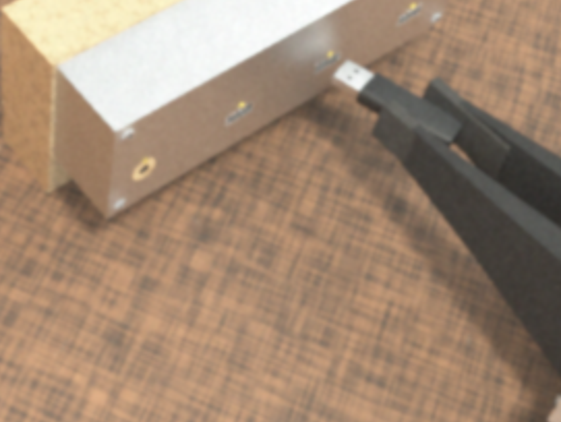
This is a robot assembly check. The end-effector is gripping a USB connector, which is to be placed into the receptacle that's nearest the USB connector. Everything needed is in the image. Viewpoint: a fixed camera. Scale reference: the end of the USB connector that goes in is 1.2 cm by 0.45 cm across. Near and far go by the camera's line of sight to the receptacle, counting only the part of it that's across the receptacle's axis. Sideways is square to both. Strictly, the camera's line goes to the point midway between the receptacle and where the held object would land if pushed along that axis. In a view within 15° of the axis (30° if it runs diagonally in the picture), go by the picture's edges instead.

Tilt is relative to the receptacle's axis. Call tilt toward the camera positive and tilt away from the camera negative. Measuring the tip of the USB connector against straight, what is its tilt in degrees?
+9.0°

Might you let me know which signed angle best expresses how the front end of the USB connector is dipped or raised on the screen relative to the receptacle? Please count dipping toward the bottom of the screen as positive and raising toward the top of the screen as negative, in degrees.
+12.7°
